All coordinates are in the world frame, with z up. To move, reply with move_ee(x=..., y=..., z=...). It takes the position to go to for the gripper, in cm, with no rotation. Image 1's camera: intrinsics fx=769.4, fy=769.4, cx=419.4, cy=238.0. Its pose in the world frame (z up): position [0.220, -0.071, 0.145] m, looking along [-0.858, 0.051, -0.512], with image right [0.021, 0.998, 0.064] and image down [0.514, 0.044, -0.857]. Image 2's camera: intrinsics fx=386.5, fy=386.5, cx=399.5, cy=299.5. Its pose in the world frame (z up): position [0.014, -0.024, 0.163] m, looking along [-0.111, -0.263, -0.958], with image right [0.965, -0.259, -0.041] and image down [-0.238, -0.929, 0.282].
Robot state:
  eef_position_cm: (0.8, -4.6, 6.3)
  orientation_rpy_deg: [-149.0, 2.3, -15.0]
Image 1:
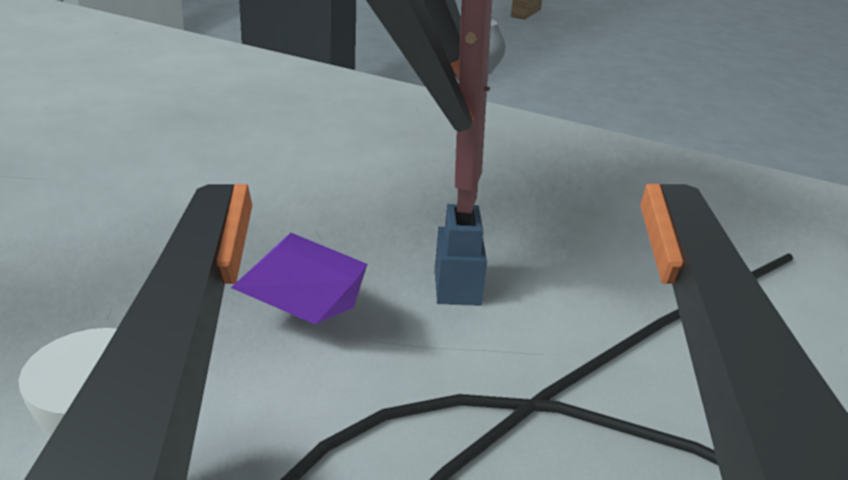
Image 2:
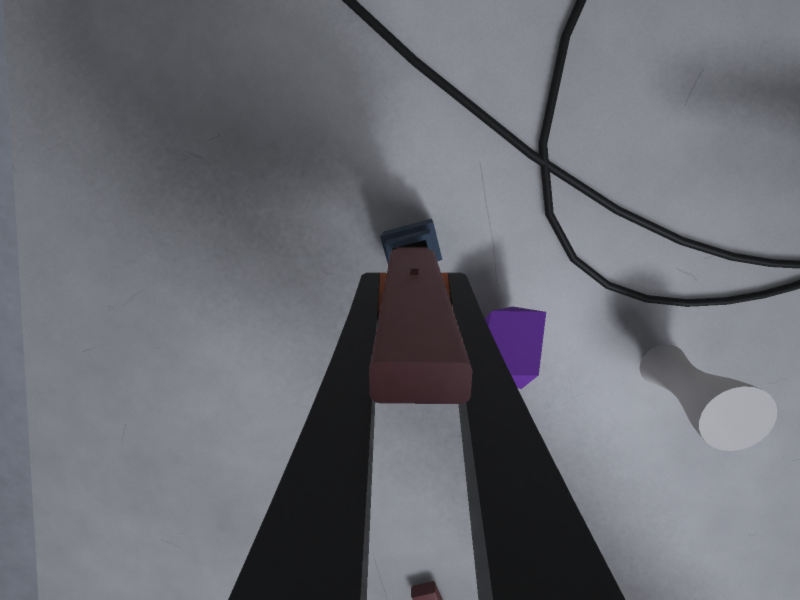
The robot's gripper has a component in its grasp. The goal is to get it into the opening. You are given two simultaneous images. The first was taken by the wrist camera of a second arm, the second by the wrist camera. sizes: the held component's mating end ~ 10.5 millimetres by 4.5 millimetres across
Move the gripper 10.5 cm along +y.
move_ee(x=0.8, y=5.9, z=6.3)
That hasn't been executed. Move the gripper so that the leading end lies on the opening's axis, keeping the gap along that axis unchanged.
move_ee(x=0.7, y=-4.6, z=6.3)
